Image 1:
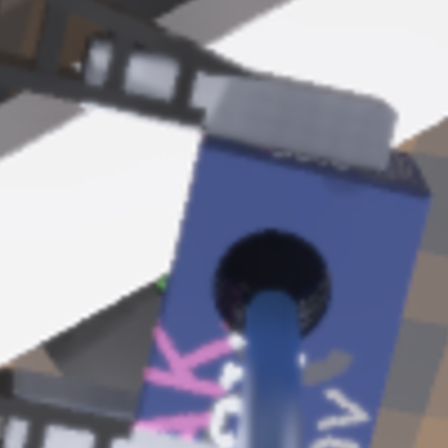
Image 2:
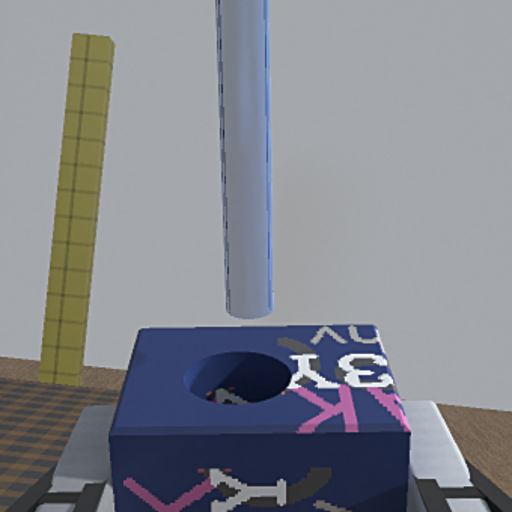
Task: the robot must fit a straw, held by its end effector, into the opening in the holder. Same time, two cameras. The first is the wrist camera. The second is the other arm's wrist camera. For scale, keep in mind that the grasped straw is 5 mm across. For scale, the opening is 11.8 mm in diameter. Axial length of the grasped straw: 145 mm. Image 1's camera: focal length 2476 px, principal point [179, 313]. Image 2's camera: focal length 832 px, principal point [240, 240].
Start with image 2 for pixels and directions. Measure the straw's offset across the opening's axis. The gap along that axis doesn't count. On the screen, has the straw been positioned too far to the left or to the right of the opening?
It has been positioned too far to the right.
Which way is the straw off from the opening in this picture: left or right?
right
